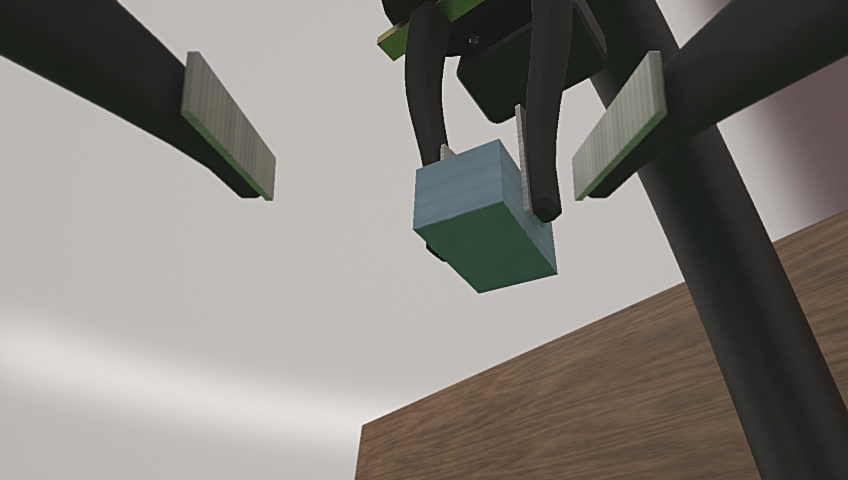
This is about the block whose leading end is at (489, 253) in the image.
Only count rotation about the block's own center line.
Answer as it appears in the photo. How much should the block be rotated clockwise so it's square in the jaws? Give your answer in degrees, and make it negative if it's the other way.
-8
